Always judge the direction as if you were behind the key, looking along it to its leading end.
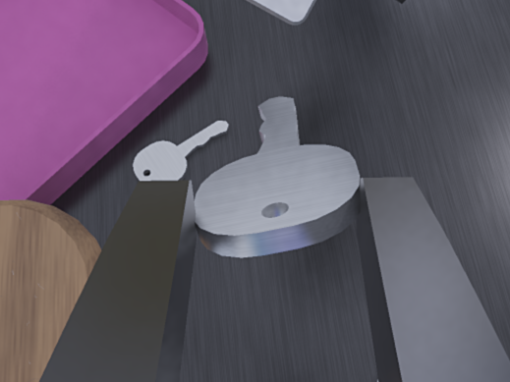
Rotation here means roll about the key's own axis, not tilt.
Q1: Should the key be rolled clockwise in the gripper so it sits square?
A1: Yes
